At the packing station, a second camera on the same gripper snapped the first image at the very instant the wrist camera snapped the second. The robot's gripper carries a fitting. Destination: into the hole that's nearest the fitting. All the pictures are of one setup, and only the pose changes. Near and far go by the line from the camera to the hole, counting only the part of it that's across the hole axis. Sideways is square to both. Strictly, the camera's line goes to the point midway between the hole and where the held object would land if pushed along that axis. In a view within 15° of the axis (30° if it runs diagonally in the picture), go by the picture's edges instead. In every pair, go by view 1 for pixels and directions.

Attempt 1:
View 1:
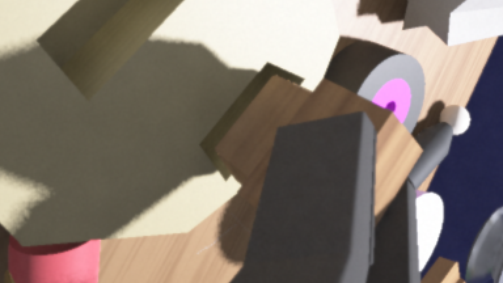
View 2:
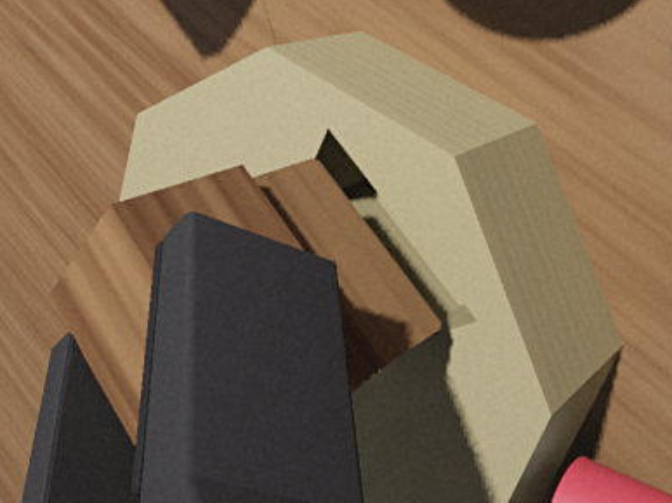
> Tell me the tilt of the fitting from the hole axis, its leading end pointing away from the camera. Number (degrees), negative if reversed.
0

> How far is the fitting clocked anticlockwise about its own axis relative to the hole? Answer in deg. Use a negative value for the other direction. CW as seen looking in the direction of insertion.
0

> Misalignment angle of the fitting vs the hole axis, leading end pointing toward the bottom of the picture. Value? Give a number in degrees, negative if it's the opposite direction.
0

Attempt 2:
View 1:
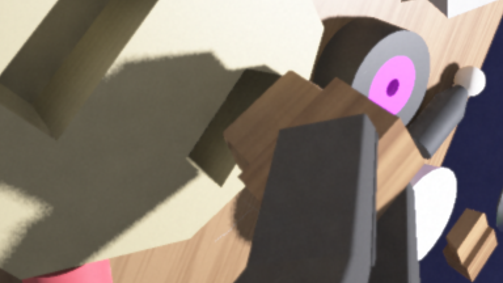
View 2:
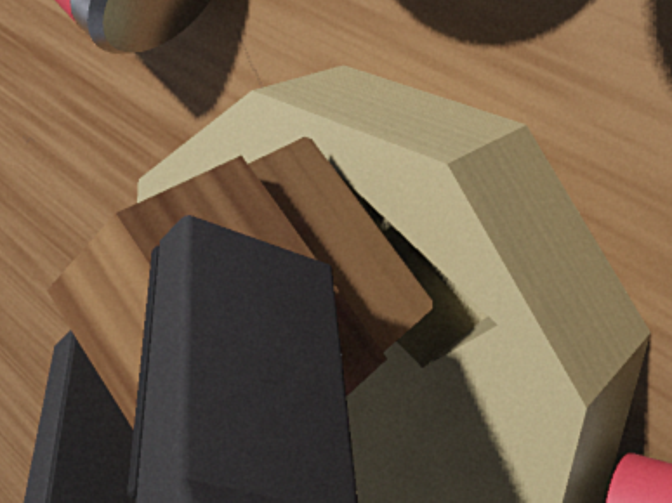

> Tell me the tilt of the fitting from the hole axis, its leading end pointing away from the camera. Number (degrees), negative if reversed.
1

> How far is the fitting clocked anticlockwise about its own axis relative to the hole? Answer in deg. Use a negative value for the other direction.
-15

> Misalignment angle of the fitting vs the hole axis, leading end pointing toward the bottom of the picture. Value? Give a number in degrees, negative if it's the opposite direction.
-4

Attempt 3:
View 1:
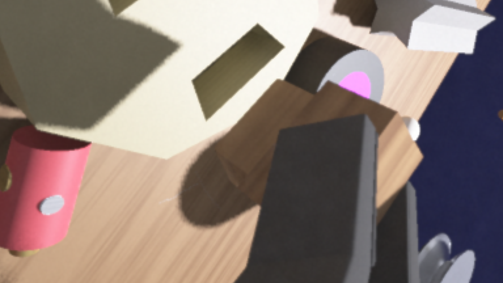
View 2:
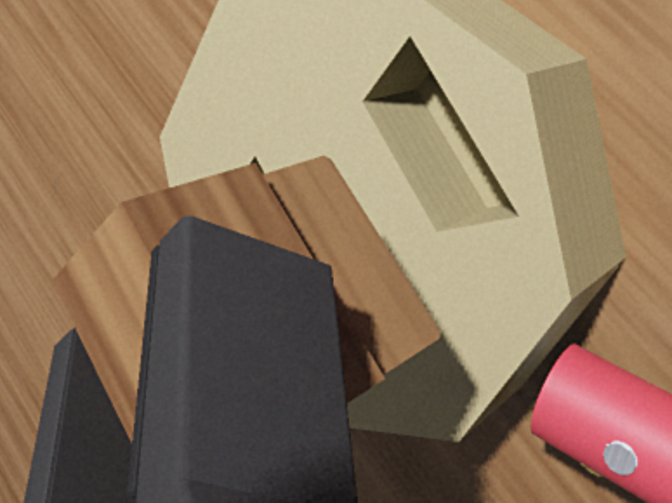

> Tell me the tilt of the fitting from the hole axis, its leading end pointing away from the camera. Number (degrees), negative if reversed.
2

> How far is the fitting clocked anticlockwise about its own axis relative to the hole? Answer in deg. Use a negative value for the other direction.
5

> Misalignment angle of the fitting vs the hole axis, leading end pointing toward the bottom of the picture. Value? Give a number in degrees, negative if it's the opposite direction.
1

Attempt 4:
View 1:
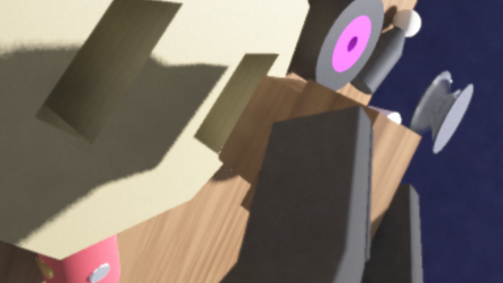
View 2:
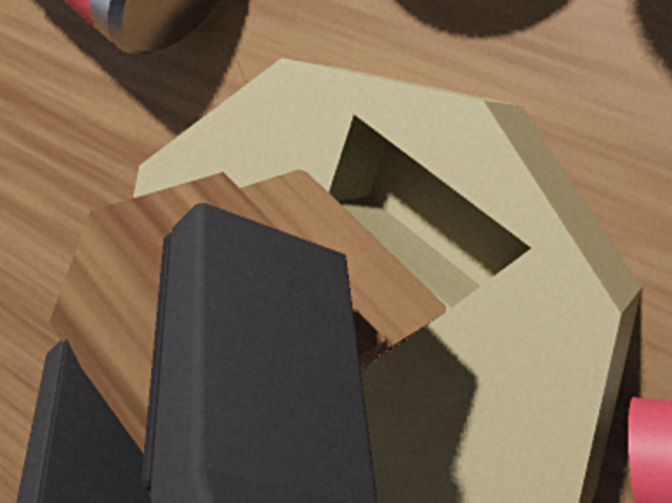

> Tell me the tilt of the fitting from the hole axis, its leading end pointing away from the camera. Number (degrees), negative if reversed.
17

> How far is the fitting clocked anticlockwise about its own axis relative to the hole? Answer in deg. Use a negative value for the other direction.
-2

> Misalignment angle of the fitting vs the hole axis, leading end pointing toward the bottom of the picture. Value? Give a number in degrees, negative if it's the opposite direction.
2
